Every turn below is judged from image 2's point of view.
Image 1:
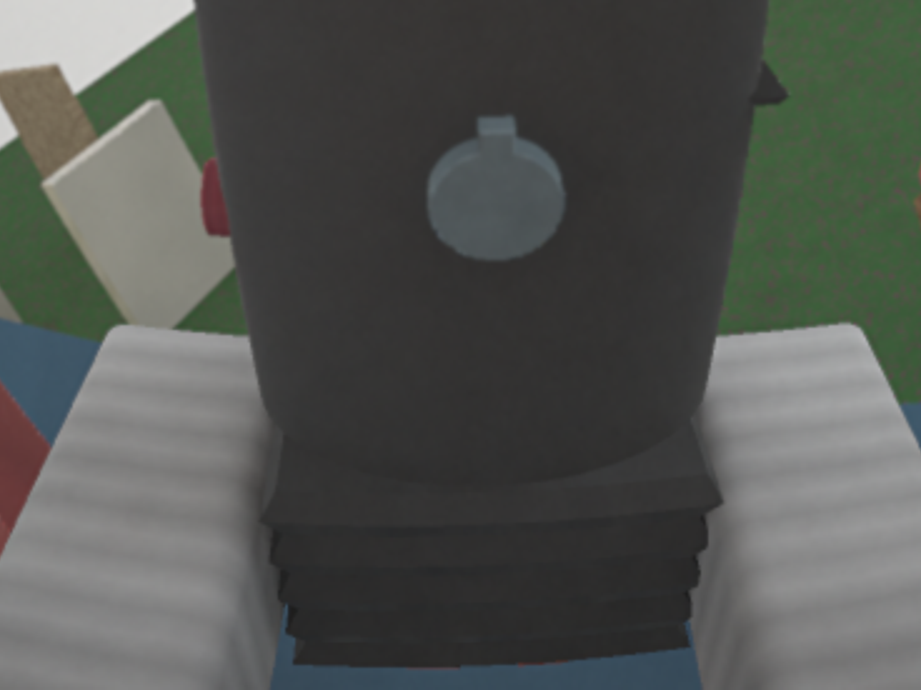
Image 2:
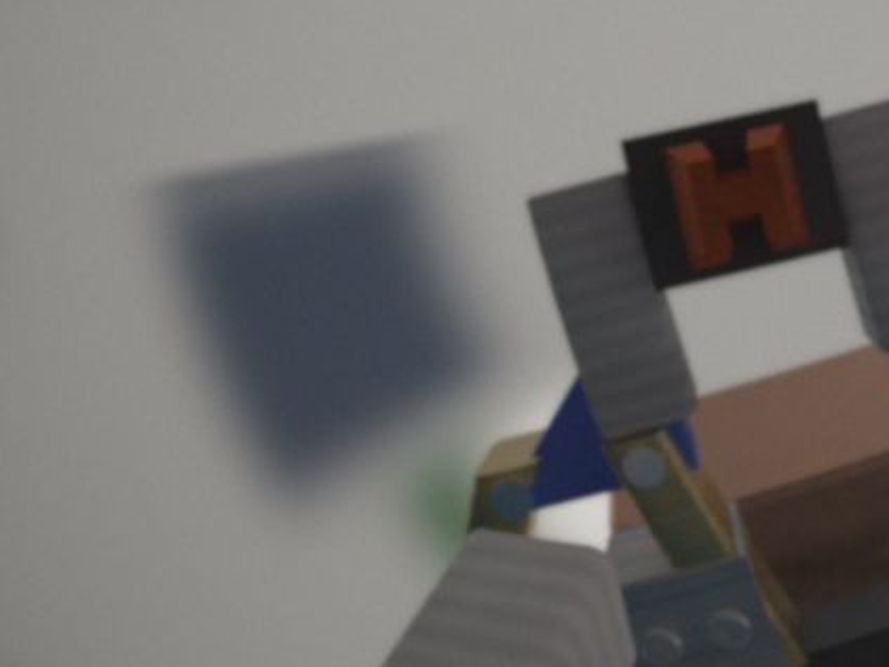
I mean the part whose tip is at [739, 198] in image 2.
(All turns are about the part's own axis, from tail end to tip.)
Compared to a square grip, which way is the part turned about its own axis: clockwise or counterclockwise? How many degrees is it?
2.9° clockwise
